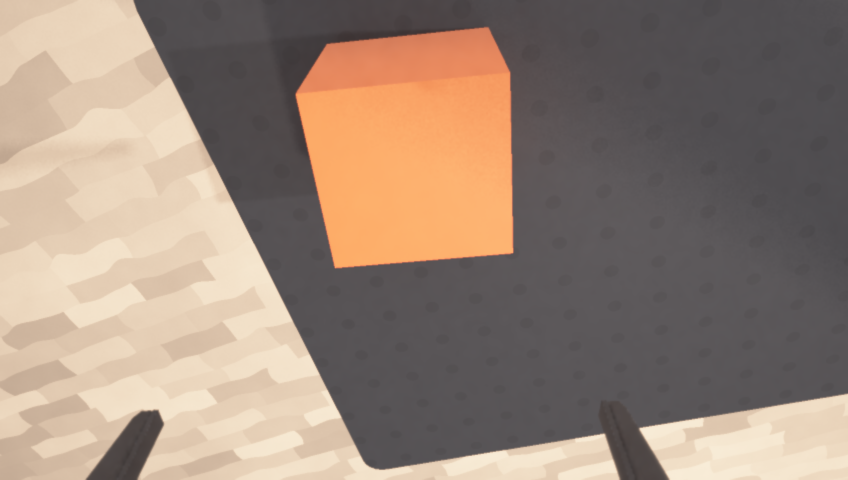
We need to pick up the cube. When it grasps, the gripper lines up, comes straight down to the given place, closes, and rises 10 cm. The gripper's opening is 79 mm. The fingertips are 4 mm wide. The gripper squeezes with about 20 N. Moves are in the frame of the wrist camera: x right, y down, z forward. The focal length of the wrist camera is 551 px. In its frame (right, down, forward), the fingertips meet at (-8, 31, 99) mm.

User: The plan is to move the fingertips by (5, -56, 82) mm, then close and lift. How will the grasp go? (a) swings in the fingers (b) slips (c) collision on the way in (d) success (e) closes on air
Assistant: d

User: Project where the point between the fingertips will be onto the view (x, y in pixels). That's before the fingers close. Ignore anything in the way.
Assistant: (414, 164)
